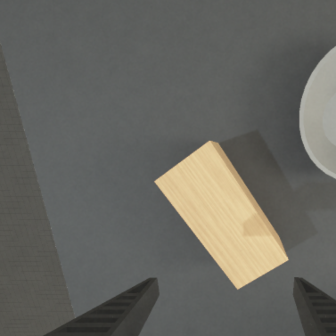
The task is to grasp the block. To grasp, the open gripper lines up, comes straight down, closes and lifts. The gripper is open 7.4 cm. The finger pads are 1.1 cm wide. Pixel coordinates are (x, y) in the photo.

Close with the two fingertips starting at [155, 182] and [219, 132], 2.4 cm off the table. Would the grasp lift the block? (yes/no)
yes
